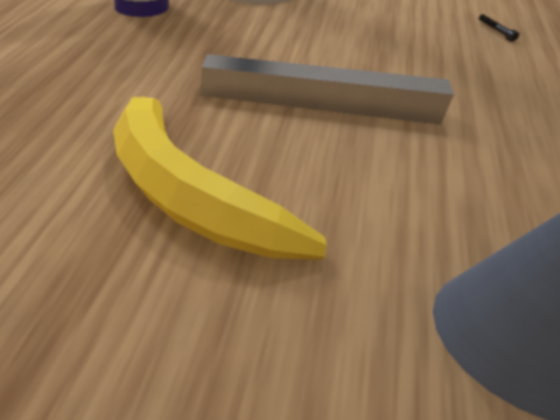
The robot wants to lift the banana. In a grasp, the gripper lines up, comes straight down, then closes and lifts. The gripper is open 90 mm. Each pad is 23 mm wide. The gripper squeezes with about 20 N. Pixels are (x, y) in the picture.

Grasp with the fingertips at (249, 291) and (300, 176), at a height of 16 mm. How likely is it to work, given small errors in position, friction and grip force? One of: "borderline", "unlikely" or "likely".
borderline
